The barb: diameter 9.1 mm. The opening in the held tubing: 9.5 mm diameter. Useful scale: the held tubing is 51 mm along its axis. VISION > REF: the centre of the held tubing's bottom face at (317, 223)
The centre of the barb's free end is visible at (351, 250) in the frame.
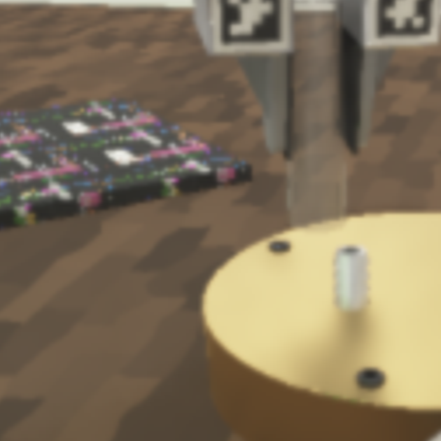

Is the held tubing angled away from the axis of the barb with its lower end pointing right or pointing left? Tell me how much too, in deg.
0.2° right
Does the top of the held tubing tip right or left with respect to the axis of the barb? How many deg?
0.2° left
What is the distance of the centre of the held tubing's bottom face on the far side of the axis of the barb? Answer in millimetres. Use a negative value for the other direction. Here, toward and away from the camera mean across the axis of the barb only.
5.5
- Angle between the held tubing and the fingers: 7.5°
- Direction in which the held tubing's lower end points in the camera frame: [0.00, 0.92, 0.39]
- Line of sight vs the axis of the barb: 67.9°
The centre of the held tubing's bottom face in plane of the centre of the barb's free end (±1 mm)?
No
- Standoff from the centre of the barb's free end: 4.9 mm
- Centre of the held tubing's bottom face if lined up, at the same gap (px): (350, 230)
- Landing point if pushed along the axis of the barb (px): (318, 242)
